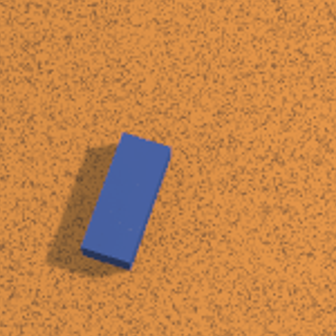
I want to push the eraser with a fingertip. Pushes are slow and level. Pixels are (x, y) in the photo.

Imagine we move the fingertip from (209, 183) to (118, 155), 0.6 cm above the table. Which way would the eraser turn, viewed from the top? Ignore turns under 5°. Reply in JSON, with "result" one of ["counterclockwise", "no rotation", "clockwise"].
{"result": "counterclockwise"}
